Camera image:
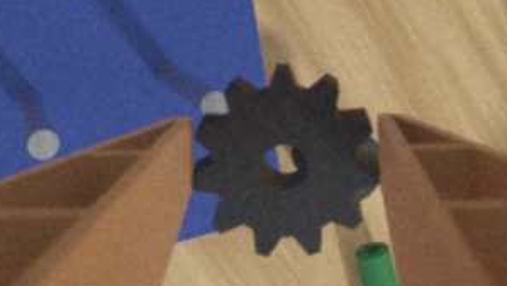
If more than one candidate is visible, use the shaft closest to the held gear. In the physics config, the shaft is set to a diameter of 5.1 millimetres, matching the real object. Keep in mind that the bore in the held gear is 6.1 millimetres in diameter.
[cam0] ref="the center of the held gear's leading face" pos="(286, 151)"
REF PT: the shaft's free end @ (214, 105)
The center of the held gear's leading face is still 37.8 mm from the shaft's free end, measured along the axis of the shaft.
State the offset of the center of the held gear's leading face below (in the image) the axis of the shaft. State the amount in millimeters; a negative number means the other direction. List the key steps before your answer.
Leading end at (286, 151), shaft at (214, 105)
Gap along the axis ≈ 37.8 mm
Pushed straight on, it lands at (217, 105)
Its miss has a component of 0.2 px toward the bottom of the picture
Scale that way ≈ 5.42 px/mm
Offset = 0.2 / 5.42 = 0.0 mm
Final answer: 0.0

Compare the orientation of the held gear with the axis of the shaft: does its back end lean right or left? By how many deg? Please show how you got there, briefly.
Leading end at (286, 151)
10 mm back along its center line: (284, 174)
If it were straight, that would be at (311, 168)
The difference has a component of 26.1 px left
At about 7.24 px/mm, that's 26.1 / 7.24 = 3.6 mm
Its back end leans asin(3.6 / 10) = 21° that way, so its leading end points right
Final answer: left, 21°
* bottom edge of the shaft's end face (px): (215, 119)
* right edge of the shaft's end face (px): (228, 104)
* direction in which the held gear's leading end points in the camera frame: [0.01, -0.13, 0.99]
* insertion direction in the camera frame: [-0.35, -0.07, 0.93]
